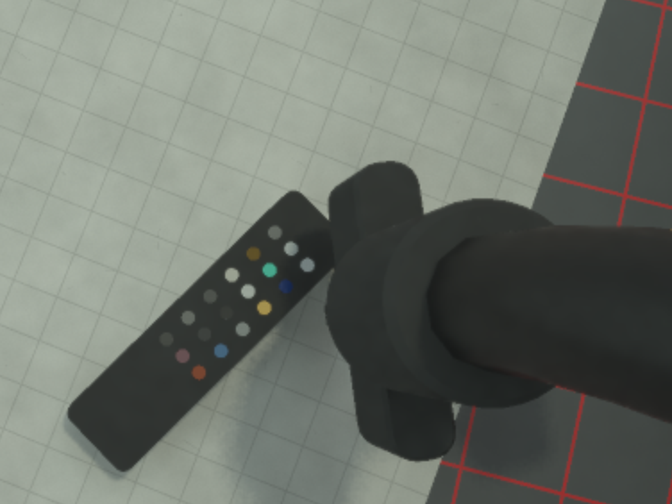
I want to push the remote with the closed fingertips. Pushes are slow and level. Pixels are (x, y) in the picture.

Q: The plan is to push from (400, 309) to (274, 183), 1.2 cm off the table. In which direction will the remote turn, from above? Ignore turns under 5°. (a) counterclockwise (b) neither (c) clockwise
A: a
